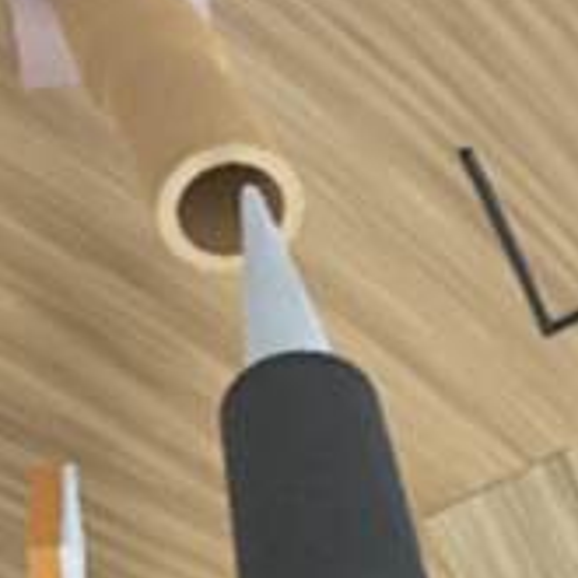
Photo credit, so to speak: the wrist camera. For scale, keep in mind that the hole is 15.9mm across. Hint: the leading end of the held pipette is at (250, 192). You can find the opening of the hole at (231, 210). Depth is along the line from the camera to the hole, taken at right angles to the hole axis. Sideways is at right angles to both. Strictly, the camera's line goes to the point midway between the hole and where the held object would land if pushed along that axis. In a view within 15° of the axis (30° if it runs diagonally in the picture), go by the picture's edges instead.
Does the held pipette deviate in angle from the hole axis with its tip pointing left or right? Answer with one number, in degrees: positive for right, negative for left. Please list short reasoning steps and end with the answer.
Tip at (250, 192)
50 mm back along its center line: (294, 389)
If it were straight, that would be at (355, 388)
The difference has a component of 55.0 px left
At about 9.47 px/mm, that's 55.0 / 9.47 = 5.8 mm
Its rear end leans asin(5.8 / 50) = 7° that way, so its tip points right
=> 7

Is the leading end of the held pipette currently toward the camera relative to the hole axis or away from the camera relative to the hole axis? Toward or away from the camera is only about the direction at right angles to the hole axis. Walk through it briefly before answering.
Tip at (250, 192), hole at (231, 210)
Gap along the axis ≈ 7.4 mm
Pushed straight in, it lands at (238, 171)
Its miss has a component of 32.3 px toward the camera
Scale that way ≈ 6.11 px/mm
Offset = 32.3 / 6.11 = 5.3 mm
=> Toward
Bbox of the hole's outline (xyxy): [175, 161, 285, 256]
